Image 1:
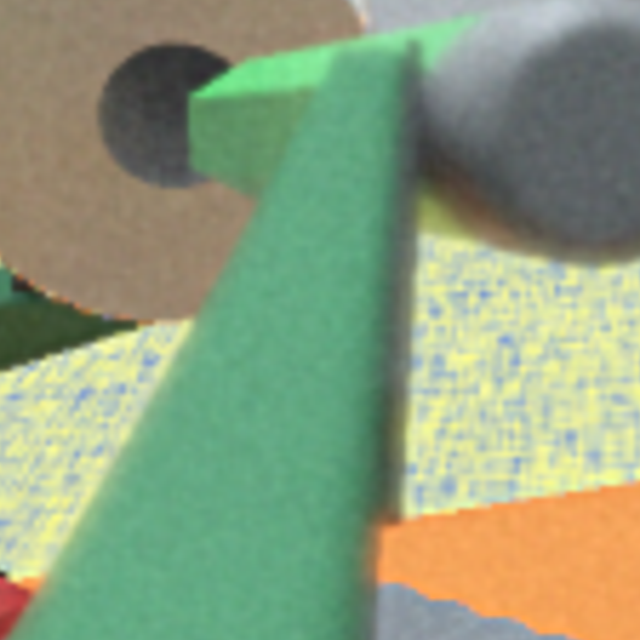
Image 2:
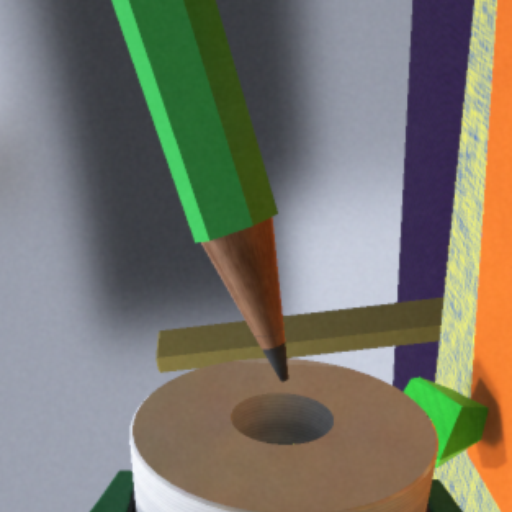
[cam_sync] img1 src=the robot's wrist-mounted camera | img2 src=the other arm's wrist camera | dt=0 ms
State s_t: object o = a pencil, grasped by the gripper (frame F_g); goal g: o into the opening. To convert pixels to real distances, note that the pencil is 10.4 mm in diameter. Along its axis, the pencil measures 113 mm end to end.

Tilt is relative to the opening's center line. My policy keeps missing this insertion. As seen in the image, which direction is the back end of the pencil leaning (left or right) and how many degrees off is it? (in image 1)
Right, 7 degrees
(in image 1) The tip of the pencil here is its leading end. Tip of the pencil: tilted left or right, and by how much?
Left by 7°
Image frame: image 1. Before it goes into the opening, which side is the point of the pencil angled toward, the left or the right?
It's angled toward the left.
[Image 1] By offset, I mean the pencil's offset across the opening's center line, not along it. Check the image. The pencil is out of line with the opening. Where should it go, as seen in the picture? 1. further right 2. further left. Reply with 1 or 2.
2
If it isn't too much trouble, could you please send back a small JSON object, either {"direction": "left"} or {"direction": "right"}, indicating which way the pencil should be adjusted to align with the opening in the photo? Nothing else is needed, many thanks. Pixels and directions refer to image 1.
{"direction": "left"}
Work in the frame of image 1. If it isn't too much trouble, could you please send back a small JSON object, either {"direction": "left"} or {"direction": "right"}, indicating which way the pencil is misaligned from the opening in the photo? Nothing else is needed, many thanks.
{"direction": "right"}
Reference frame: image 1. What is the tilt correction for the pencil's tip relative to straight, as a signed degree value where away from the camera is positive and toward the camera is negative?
-21°
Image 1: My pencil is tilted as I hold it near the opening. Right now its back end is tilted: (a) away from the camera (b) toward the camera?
b
